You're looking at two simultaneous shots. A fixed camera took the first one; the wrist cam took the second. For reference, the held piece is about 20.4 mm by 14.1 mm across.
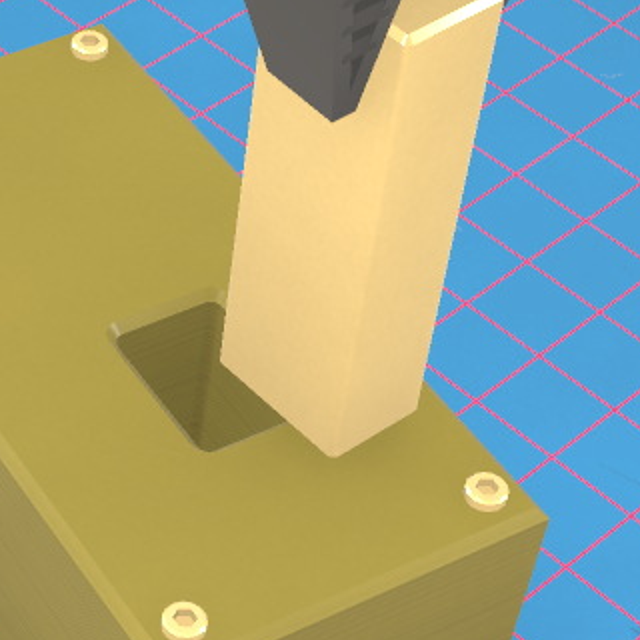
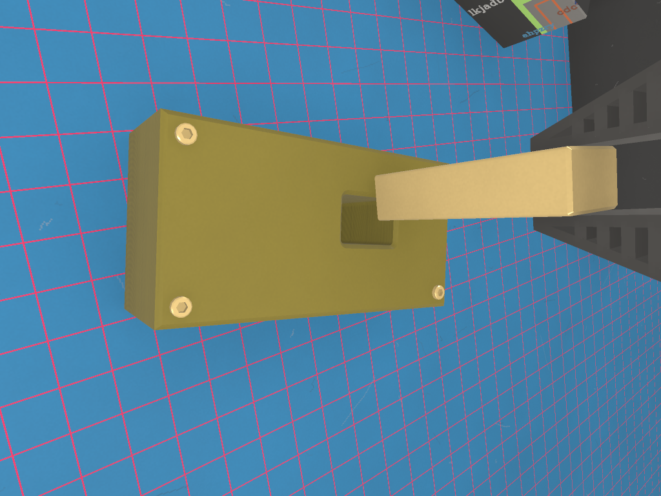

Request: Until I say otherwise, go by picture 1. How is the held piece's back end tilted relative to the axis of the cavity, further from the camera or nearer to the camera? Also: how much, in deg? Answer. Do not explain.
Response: 1° further
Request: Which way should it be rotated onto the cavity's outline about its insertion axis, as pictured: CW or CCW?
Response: CW
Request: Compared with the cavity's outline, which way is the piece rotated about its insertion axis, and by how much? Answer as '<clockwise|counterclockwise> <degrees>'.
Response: counterclockwise 8
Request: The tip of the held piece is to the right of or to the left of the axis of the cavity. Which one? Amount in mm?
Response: 12.9 mm right
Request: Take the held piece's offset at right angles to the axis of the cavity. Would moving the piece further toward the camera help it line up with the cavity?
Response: No
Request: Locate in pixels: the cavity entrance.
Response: [211, 367]
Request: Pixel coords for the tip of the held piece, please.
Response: [316, 387]
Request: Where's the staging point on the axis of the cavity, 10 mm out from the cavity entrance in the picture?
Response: [219, 309]
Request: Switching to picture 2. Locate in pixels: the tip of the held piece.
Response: [398, 196]
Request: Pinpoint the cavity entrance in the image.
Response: [371, 220]
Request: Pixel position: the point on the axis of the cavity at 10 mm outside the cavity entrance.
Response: [393, 220]
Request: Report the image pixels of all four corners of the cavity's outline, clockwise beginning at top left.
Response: [344, 193], [397, 199], [395, 245], [342, 244]
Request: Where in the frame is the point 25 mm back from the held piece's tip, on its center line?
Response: [460, 190]
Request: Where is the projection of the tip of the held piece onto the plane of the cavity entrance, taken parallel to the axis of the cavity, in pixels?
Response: [395, 196]
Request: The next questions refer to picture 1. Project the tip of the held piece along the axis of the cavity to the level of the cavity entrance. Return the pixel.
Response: [314, 397]
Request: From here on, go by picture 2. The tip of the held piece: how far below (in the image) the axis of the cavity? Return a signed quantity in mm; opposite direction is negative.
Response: -7.3
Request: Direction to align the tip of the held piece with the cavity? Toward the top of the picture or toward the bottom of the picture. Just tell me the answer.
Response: down
